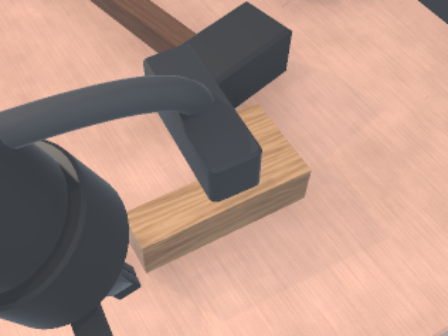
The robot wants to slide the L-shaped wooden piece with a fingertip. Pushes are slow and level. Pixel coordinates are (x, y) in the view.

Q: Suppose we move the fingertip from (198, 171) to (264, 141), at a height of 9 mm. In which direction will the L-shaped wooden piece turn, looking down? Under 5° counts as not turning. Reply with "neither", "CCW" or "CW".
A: CW
